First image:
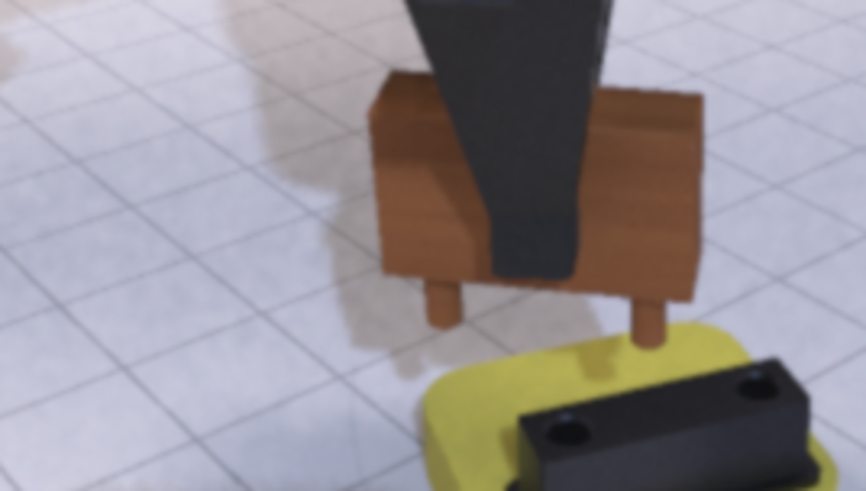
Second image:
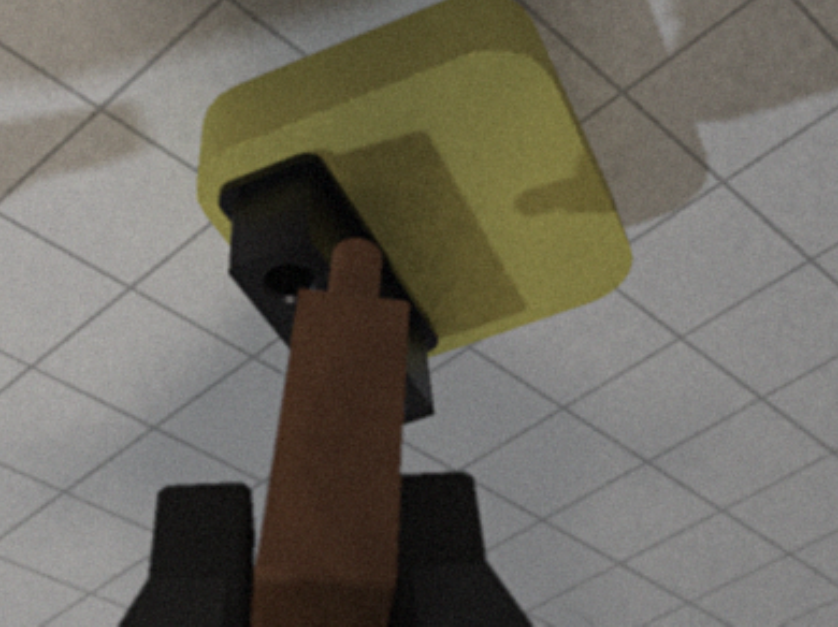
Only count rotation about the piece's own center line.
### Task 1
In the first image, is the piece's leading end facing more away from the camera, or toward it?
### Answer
Away
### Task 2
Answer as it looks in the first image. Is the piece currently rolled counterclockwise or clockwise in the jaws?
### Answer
Clockwise
